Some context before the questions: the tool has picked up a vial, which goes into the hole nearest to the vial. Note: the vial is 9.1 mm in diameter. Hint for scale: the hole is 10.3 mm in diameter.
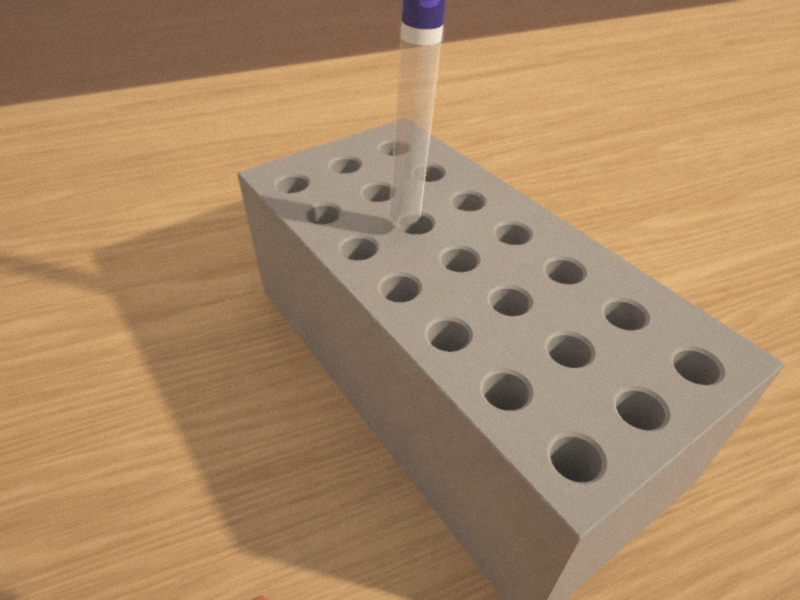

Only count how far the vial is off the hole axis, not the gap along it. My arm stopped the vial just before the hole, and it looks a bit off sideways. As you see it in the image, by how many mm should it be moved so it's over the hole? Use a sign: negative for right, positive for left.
-3.4 mm
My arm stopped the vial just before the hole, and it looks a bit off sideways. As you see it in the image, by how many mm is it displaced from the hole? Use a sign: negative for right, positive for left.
+3.4 mm
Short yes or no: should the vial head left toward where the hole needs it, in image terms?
No
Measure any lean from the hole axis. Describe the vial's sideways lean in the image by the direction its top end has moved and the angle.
Right, 4°
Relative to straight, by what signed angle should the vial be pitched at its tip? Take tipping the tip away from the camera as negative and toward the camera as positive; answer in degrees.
+2°
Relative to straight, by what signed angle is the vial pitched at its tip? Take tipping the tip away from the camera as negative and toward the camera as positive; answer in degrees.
-2°
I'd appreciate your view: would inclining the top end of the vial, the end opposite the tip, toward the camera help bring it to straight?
No
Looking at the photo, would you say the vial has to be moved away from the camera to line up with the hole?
Yes
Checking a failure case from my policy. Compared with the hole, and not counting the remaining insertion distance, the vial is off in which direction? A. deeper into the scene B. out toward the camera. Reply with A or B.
B
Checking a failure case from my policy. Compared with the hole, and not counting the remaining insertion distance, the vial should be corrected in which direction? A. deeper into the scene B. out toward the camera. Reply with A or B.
A
